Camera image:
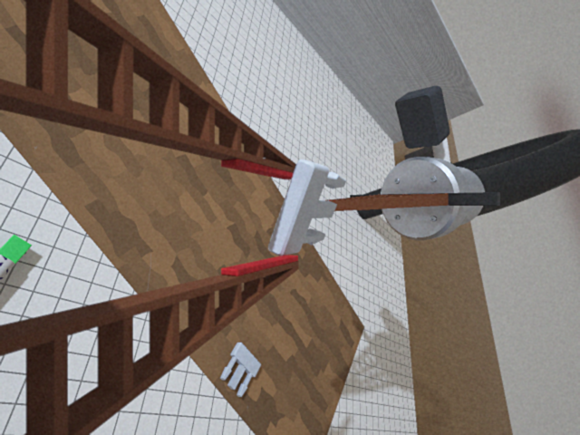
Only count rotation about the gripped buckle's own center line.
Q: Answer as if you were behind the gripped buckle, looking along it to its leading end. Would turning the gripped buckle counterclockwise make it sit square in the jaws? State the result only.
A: Yes
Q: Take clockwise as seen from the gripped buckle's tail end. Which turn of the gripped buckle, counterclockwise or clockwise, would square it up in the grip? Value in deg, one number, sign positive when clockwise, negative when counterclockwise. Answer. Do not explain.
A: -23
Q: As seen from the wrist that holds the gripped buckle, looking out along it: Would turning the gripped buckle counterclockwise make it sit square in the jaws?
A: Yes
